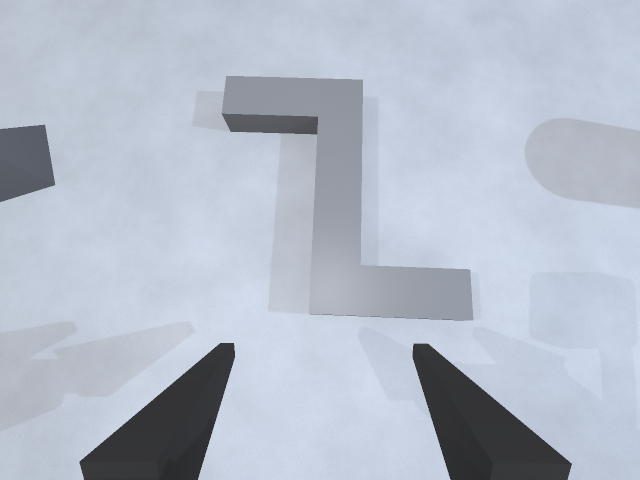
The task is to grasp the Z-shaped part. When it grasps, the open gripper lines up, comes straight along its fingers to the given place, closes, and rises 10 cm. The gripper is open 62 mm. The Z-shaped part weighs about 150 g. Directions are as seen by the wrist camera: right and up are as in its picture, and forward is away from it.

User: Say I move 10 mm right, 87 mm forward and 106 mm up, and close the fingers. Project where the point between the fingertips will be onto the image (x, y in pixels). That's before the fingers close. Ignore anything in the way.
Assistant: [338, 127]

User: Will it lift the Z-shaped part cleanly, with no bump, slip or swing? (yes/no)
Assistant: no
